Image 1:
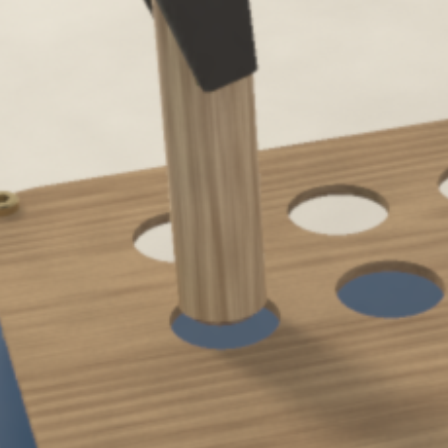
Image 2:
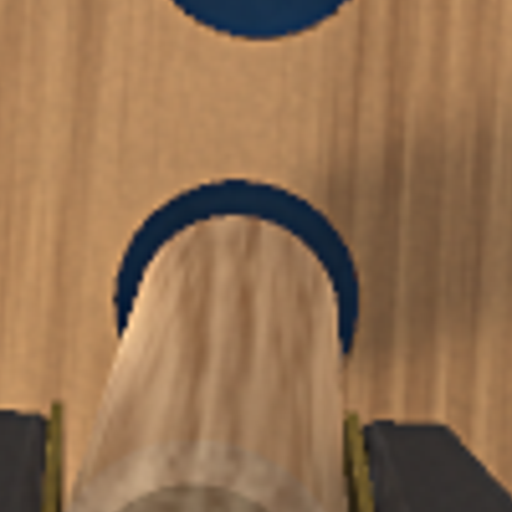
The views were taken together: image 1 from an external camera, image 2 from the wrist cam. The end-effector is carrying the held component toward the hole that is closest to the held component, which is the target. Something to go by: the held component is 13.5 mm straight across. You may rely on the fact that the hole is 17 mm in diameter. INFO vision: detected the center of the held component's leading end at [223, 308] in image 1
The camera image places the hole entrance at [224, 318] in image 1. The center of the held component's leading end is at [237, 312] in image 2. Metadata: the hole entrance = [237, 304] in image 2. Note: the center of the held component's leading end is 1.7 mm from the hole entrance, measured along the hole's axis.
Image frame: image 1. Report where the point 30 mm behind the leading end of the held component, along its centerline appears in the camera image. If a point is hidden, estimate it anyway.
[209, 127]

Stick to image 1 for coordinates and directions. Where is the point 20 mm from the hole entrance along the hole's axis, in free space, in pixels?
[218, 203]

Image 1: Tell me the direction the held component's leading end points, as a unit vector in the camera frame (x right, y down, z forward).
[0.08, 0.89, 0.46]

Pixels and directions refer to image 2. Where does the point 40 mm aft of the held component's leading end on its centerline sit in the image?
[213, 487]

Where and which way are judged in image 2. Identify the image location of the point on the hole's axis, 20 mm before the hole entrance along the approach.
[250, 379]

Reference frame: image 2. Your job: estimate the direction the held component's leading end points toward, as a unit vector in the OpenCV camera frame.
[0.11, 0.04, 0.99]

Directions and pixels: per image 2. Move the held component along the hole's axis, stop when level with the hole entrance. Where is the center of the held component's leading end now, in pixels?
[236, 306]

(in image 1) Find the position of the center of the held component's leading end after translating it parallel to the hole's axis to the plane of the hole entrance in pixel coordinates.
[223, 318]

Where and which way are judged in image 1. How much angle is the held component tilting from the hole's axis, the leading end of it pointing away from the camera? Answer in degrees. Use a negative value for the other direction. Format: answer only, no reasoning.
-4

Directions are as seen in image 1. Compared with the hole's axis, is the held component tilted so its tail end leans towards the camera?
No

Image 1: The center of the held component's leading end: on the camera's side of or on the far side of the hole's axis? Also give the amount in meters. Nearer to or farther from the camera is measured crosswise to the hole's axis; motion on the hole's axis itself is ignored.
0.000 m

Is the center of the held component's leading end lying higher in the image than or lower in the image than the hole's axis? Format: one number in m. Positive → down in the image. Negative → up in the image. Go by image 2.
0.000

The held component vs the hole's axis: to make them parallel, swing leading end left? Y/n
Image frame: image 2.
Yes

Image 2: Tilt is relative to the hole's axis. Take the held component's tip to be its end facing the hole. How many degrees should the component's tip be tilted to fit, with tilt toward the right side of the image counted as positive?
-4°
